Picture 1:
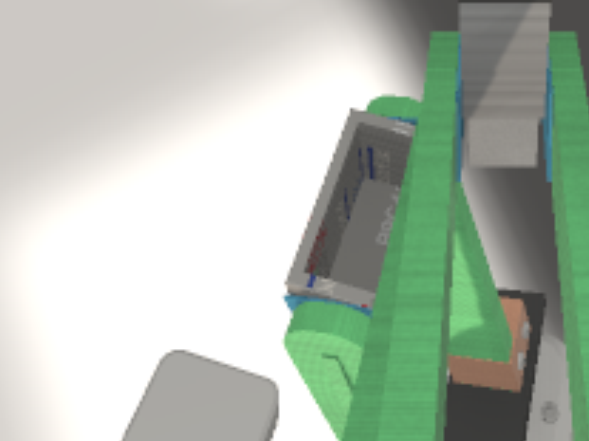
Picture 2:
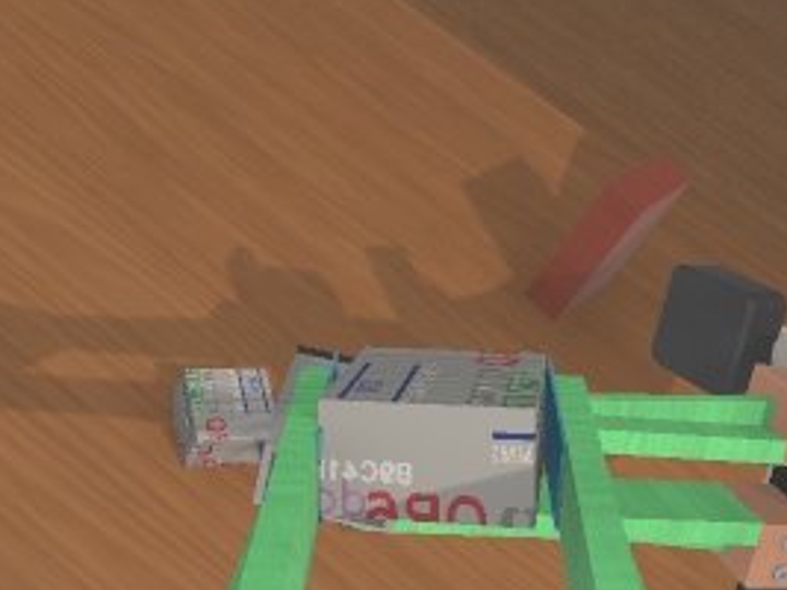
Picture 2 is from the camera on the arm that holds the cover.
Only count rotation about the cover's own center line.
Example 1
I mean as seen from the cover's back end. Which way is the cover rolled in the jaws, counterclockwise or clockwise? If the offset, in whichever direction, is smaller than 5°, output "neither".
neither
